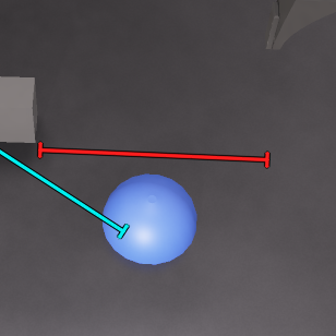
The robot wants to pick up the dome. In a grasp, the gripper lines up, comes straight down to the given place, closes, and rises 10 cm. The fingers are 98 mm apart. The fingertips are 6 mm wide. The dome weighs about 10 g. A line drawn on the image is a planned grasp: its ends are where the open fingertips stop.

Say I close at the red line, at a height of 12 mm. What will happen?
The fingers miss it, and close on air.
